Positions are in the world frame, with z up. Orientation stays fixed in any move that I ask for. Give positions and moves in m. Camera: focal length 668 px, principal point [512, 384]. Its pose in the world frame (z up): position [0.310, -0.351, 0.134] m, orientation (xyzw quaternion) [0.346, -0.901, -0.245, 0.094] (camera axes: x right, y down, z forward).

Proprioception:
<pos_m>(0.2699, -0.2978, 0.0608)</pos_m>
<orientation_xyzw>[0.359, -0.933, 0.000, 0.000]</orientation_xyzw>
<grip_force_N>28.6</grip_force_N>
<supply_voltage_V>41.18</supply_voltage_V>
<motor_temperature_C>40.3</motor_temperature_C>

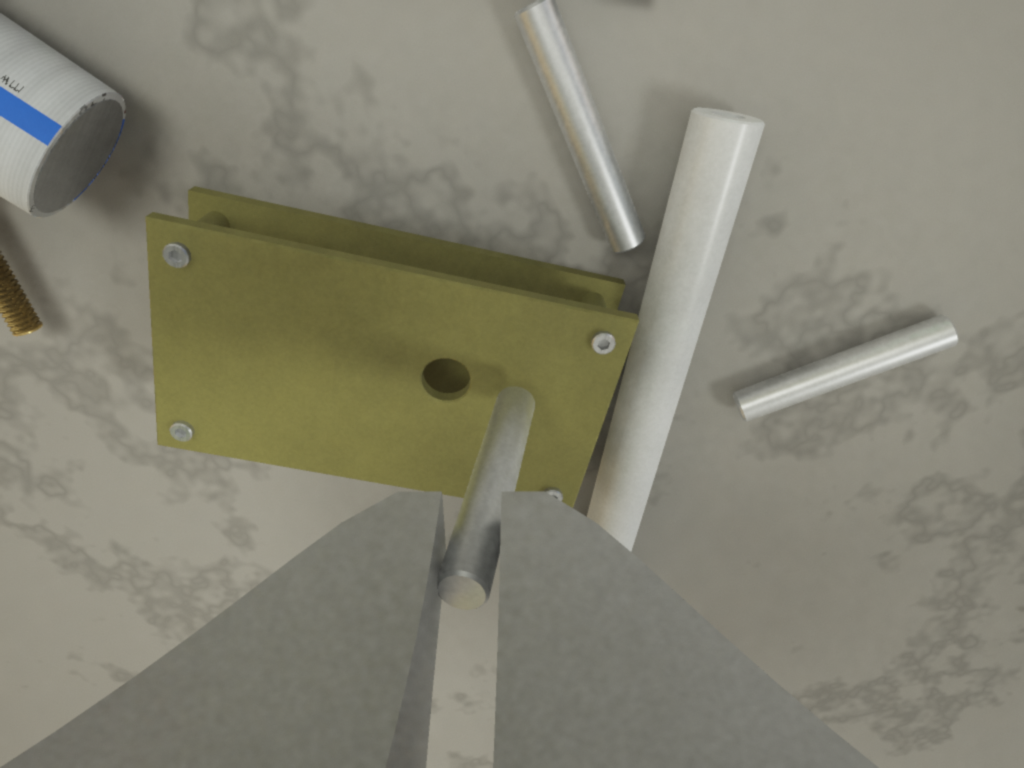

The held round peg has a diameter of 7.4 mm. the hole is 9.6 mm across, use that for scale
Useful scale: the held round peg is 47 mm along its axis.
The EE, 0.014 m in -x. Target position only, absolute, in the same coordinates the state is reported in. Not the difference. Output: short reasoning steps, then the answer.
Now at (0.2699, -0.2978, 0.0608)
Move by (-0.0140, 0.0000, 0.0000)
x: 0.2699 - 0.0140 = 0.2559
y: -0.2978 + 0.0000 = -0.2978
z: 0.0608 + 0.0000 = 0.0608
Answer: (0.2559, -0.2978, 0.0608)

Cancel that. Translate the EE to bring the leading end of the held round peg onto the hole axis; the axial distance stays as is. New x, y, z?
(0.2812, -0.2899, 0.0608)
